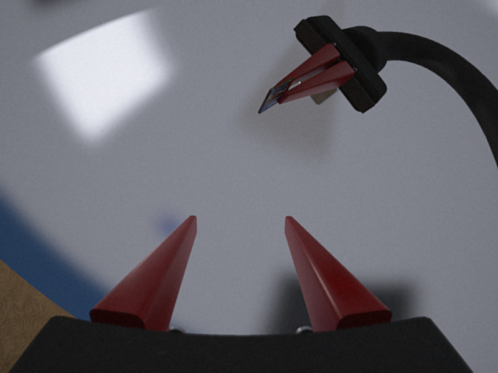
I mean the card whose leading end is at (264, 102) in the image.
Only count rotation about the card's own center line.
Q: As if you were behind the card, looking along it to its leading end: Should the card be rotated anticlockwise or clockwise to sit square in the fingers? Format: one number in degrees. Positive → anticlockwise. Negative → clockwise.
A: 13

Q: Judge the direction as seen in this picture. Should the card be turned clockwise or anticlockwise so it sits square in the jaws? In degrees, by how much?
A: 13° clockwise
